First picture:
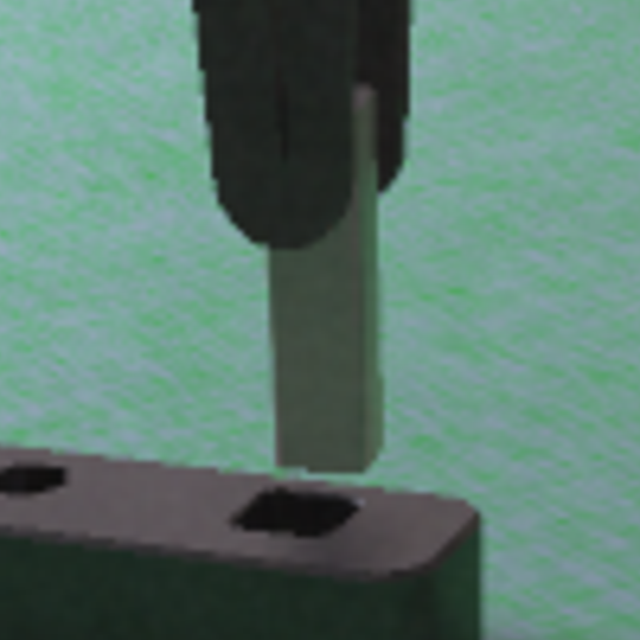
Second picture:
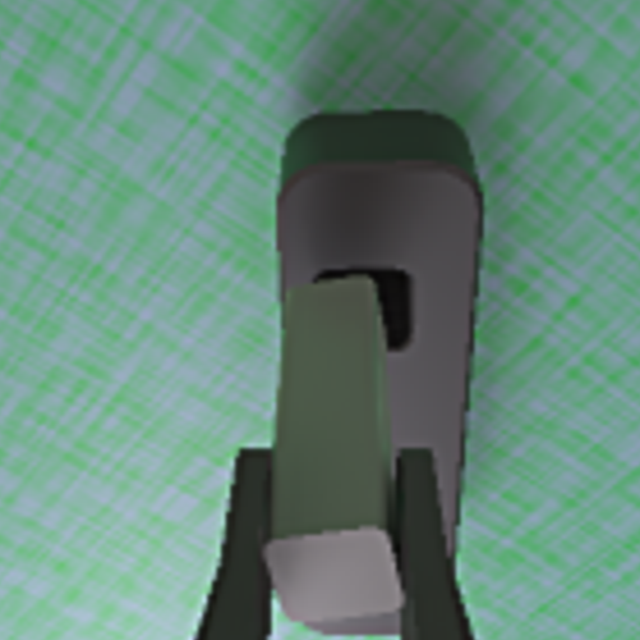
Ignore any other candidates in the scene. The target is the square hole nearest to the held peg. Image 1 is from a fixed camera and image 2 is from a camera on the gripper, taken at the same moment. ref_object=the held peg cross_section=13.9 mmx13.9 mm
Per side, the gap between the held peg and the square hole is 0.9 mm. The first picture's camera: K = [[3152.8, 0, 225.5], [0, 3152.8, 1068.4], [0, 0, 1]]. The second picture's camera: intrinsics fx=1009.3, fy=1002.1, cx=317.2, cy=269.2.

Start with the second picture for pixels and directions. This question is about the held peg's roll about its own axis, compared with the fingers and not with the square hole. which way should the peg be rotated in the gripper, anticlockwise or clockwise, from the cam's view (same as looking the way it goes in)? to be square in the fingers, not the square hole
clockwise
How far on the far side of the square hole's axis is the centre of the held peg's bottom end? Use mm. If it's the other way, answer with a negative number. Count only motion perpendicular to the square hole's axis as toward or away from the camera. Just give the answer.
-3.9
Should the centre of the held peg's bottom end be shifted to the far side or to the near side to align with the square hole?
far side
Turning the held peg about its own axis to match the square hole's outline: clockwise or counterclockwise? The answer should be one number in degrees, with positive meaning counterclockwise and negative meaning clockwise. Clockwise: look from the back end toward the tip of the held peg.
-10
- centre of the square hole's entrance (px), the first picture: [296, 512]
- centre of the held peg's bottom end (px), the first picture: [330, 455]
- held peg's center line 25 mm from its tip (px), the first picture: [323, 286]
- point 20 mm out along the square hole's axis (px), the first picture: [290, 379]
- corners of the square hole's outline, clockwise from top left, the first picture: [224, 525], [269, 487], [366, 498], [324, 537]
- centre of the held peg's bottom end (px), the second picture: [335, 318]
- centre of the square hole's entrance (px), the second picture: [363, 311]
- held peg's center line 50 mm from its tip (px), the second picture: [334, 569]
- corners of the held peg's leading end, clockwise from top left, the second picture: [282, 288], [372, 273], [387, 346], [300, 359]
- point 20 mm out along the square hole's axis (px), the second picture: [366, 388]
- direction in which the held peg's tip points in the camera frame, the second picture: [0.02, -0.53, 0.85]
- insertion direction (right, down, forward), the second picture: [0.02, -0.53, 0.85]
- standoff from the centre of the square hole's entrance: 7.5 mm
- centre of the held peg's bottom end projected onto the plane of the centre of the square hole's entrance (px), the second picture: [335, 291]
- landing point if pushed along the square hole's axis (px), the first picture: [332, 503]
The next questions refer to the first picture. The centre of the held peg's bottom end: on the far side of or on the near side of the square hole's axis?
far side
